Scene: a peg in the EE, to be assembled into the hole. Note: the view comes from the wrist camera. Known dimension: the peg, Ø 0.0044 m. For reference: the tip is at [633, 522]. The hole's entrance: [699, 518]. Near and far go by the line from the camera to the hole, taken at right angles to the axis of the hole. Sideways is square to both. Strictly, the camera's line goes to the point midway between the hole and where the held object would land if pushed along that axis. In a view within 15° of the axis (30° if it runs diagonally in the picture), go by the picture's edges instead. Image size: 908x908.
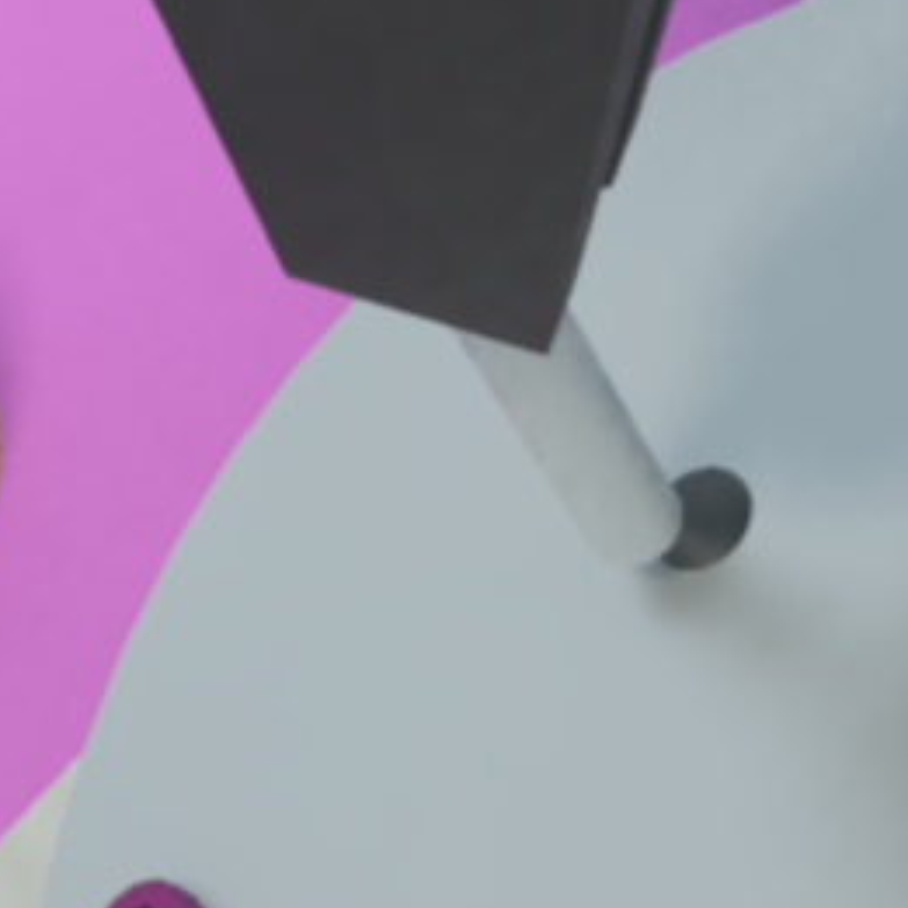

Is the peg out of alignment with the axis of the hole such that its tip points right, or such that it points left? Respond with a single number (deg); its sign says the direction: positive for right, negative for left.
-7.5
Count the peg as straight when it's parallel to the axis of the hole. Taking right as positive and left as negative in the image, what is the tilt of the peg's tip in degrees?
-7.5°
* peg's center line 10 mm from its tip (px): [555, 391]
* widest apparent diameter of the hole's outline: 116 px
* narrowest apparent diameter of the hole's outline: 92 px
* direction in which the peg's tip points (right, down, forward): [0.37, 0.64, 0.68]
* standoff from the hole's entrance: 2.5 mm
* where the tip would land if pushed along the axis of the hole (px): [659, 549]
